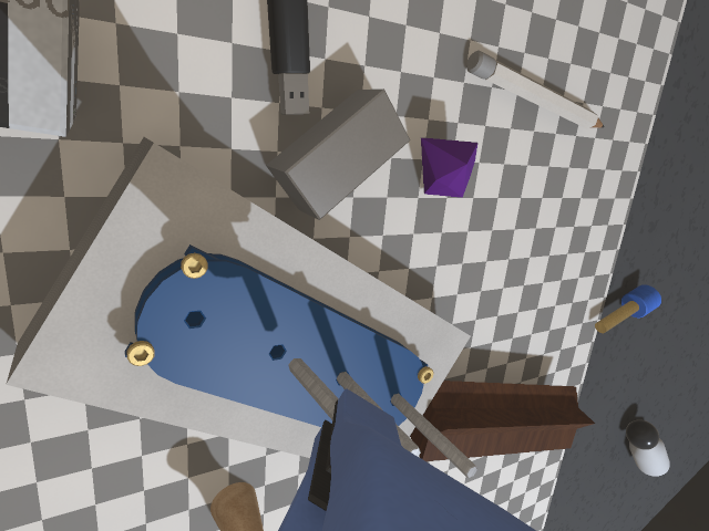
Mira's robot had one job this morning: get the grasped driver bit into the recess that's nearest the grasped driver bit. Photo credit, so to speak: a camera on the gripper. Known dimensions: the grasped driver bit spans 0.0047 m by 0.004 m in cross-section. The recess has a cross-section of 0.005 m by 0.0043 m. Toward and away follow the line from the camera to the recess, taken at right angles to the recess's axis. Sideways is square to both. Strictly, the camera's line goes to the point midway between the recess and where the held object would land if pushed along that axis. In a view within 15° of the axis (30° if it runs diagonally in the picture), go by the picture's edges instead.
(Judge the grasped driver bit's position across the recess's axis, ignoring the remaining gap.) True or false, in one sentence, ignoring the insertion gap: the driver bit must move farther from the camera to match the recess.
True, it must move farther from the camera.
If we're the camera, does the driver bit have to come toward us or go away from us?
away from us
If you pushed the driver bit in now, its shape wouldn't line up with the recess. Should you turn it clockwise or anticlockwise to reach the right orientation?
Turn it anticlockwise.
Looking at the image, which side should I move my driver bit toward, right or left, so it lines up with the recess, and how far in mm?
Left, 1.8 mm
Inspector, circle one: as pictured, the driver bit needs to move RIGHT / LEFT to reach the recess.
Left
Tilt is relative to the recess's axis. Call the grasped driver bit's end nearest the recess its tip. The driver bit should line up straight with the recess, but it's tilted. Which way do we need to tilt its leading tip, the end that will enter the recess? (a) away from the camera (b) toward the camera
a
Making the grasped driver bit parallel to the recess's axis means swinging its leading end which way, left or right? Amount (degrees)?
2° right
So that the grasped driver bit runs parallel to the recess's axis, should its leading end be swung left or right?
Right
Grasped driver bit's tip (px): [295, 364]
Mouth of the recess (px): [277, 352]
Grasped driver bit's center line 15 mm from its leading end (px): [319, 391]
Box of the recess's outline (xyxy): [270, 345, 285, 359]
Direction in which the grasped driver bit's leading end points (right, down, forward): [-0.53, -0.30, 0.79]
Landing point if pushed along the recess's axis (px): [281, 347]
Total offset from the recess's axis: 1.9 mm
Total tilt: 3°
